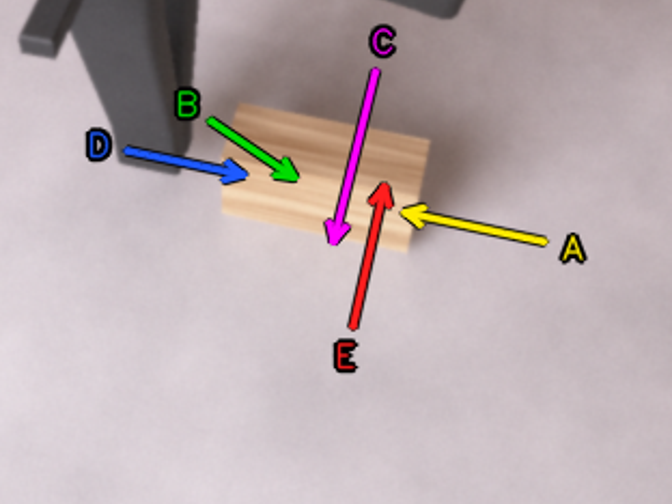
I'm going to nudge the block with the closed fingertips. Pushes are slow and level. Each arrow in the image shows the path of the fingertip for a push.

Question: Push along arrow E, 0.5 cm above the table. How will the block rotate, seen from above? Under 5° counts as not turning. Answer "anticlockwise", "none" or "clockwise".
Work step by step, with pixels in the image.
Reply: The push goes from (353, 326) to (384, 186).
In the image, it goes mostly up.
The center of mass is at (323, 177). Projected to the push's height, it's at (321, 195).
The push's line passes right of the center of mass.
Pushing up, right of the center of mass, turns it counterclockwise.
Answer: anticlockwise
